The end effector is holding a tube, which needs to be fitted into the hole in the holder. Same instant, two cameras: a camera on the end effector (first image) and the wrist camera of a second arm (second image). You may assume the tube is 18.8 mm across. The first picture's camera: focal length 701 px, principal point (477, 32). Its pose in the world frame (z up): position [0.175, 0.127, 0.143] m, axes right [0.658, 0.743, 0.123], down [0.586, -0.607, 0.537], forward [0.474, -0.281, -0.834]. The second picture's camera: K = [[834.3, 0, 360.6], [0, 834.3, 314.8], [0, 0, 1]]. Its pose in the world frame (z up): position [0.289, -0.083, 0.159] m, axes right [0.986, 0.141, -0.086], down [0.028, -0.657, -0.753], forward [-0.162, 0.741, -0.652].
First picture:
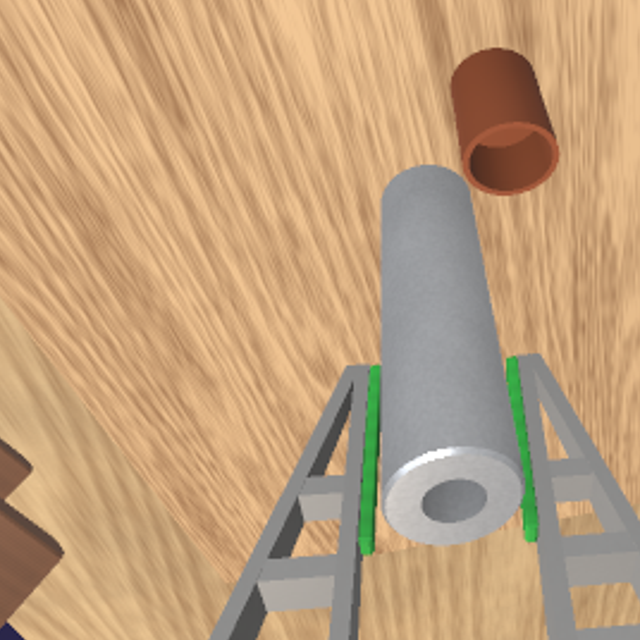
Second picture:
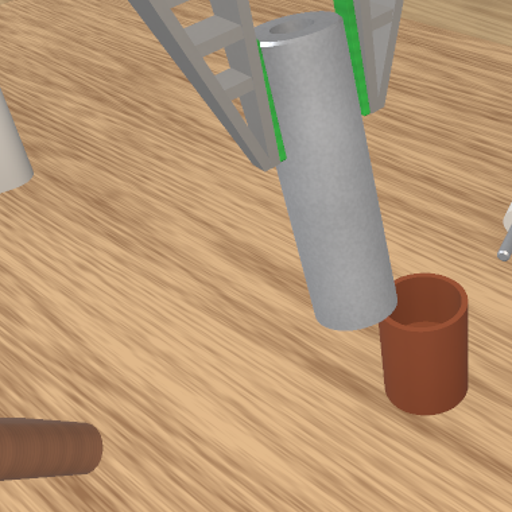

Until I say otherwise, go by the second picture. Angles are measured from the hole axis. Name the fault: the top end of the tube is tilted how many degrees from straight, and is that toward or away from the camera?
7 degrees away from the camera

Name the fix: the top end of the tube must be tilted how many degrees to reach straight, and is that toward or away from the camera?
7 degrees toward the camera

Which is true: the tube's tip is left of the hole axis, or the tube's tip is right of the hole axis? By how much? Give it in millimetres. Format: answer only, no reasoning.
15 mm left

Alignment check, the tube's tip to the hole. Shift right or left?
Right

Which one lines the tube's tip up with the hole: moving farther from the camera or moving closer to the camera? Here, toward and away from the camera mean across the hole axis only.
Farther

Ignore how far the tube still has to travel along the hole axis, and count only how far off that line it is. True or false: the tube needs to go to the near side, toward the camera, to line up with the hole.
False

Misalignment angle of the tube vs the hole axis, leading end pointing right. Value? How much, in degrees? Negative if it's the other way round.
6

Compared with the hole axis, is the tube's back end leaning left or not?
Yes
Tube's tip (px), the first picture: (426, 202)
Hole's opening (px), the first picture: (511, 160)
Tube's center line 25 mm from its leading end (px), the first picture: (434, 290)
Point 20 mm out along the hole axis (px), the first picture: (527, 229)
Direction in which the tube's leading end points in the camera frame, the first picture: [-0.12, -0.40, 0.91]
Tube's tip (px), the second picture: (356, 306)
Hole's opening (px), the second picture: (422, 301)
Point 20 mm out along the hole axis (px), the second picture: (418, 233)
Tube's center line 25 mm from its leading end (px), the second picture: (333, 206)
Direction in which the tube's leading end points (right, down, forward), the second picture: [0.19, 0.82, 0.54]
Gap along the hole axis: 10 mm
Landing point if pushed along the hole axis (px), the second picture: (360, 340)
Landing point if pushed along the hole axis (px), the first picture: (423, 167)
